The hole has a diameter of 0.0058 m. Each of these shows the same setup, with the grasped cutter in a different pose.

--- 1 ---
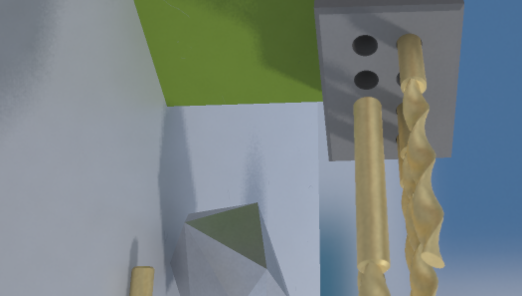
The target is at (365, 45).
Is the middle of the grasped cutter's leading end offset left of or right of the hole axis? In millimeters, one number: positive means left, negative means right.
-0.2

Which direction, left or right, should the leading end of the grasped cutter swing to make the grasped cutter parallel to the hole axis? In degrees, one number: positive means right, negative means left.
+1

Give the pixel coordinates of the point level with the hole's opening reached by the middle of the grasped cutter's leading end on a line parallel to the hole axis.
(365, 36)

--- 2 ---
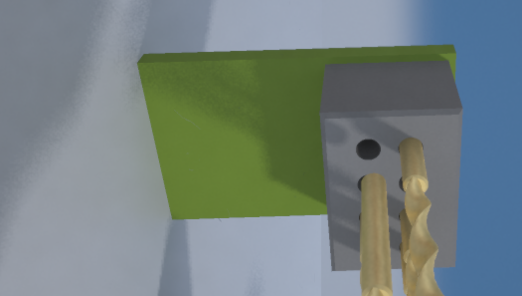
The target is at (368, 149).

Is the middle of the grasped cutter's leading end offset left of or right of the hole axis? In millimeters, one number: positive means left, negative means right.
-1.0

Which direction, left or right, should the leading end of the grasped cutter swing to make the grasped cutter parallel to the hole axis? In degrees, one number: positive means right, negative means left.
0

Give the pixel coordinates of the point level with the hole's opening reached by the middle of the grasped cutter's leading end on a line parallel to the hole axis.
(372, 154)

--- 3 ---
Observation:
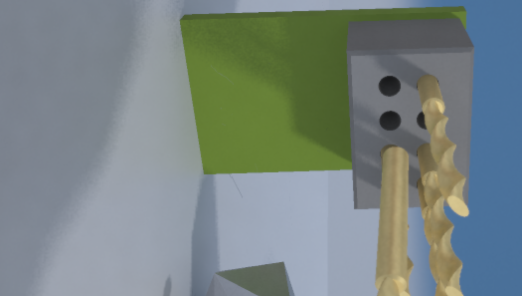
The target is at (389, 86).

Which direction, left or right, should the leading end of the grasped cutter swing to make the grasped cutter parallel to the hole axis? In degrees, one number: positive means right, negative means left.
-5

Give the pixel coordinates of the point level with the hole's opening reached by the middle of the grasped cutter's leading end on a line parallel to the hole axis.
(389, 93)

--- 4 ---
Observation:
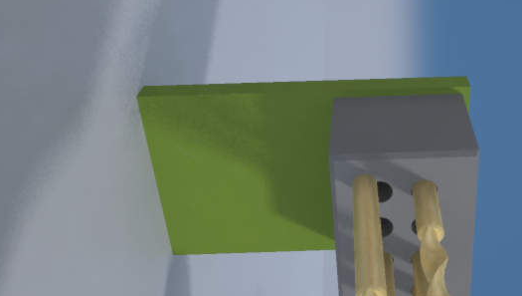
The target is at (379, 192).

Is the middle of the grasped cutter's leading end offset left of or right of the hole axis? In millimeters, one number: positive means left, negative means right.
+3.3

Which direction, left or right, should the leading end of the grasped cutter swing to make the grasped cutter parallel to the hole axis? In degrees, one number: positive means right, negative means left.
+2

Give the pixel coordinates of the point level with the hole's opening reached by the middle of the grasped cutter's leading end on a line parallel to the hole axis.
(364, 182)

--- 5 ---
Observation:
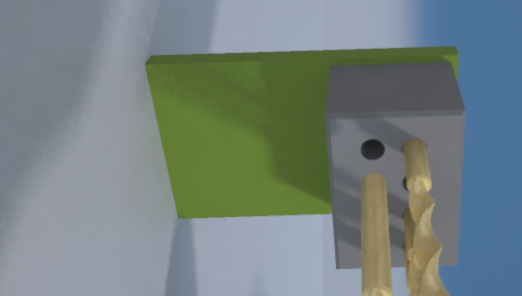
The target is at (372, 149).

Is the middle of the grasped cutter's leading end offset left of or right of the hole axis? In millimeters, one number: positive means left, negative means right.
0.0

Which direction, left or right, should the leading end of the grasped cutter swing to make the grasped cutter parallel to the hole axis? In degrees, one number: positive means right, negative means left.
0

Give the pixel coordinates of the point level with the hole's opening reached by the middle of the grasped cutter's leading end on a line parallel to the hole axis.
(372, 149)

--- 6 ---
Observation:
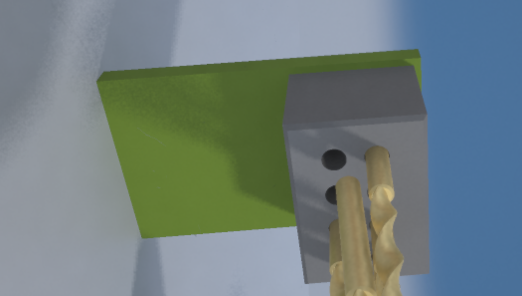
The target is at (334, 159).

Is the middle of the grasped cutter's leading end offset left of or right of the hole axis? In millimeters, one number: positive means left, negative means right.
-2.9

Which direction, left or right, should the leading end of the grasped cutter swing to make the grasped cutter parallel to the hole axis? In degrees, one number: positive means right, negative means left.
+2

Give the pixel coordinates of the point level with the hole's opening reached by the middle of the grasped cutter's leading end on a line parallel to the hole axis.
(346, 163)
